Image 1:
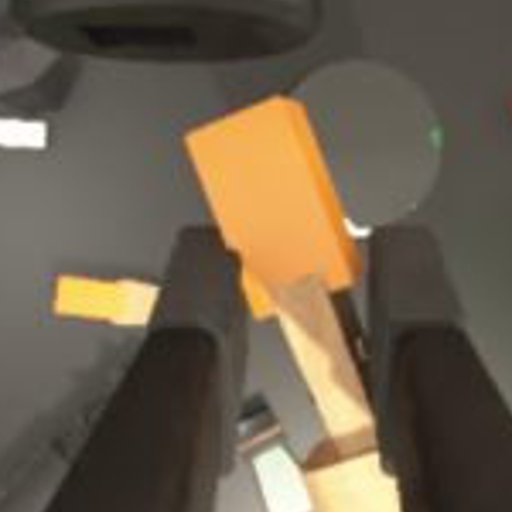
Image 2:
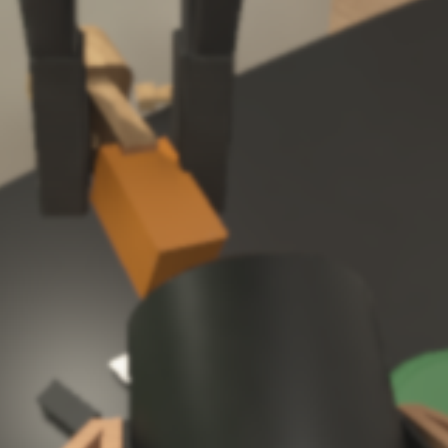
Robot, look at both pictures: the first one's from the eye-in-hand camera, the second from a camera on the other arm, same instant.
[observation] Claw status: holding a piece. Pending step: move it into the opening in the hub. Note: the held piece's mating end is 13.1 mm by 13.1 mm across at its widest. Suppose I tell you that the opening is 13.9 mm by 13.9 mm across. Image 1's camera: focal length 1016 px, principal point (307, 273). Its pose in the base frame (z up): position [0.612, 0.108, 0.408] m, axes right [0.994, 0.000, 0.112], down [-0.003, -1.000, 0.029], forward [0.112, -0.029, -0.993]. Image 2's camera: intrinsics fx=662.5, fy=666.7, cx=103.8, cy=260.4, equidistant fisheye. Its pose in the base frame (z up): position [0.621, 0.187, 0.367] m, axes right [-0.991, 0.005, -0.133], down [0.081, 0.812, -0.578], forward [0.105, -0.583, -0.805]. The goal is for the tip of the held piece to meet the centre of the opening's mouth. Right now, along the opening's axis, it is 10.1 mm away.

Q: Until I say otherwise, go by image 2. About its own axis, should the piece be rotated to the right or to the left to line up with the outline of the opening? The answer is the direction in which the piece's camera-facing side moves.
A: Left

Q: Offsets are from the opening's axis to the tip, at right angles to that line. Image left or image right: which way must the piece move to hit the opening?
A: Image right

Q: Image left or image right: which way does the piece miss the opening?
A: Image left

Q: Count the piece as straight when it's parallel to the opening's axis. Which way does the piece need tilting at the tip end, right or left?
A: Left

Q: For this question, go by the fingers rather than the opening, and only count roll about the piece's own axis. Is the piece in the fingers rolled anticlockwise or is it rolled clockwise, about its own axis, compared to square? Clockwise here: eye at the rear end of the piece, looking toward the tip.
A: Anticlockwise
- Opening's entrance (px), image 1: (142, 37)
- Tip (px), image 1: (244, 118)
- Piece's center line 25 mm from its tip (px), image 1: (314, 298)
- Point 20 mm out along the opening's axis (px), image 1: (142, 194)
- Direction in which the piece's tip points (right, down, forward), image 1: [-0.36, -0.93, -0.03]
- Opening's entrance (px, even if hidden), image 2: (270, 317)
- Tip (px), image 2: (184, 268)
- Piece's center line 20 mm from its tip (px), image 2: (136, 185)
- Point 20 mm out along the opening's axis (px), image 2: (253, 218)
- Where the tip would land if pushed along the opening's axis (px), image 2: (189, 321)
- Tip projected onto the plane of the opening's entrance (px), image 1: (244, 39)
